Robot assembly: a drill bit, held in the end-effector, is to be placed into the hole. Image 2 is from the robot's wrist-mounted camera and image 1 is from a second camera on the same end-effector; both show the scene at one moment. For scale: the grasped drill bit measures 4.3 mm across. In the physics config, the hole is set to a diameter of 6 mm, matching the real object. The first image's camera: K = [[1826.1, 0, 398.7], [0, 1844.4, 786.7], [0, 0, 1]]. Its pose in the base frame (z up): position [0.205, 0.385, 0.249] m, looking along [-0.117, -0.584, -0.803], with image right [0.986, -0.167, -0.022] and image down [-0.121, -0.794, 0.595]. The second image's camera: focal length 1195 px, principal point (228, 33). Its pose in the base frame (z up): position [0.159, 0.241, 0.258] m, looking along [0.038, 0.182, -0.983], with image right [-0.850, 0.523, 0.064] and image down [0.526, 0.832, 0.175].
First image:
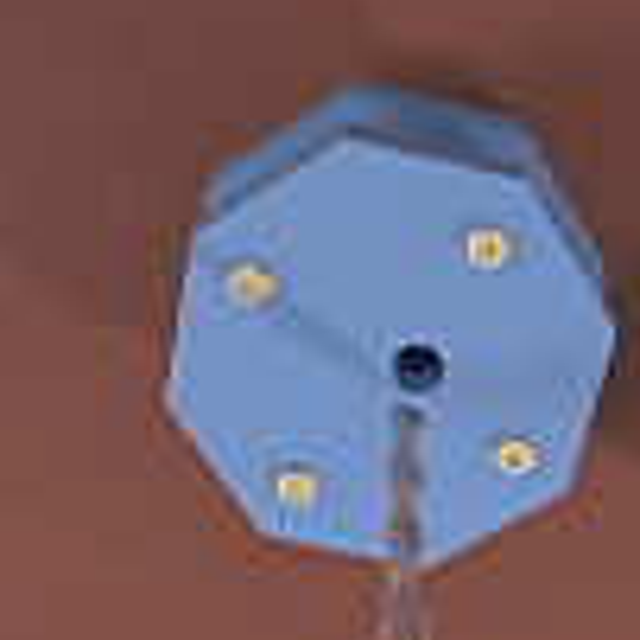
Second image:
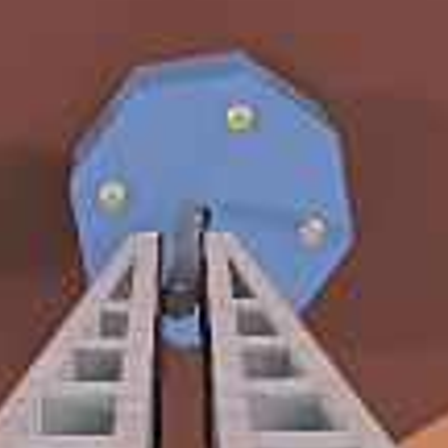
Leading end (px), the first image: (408, 412)
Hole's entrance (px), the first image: (417, 369)
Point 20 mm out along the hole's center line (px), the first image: (414, 450)
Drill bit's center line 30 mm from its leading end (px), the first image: (405, 581)
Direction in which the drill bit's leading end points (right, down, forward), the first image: [0.01, -0.70, 0.71]
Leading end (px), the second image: (192, 204)
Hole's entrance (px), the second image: (195, 220)
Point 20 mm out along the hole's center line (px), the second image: (200, 261)
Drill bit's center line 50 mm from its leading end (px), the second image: (183, 278)
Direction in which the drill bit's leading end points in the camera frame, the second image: [0.00, -0.05, 1.00]
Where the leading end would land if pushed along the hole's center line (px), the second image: (192, 199)
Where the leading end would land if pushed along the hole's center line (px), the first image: (408, 401)
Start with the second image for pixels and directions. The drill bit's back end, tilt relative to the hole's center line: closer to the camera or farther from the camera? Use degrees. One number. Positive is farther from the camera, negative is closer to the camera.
-8
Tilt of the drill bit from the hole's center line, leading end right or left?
Right
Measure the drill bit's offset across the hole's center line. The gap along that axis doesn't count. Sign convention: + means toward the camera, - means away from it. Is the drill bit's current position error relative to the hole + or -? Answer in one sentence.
The error is +.
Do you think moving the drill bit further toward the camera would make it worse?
Yes
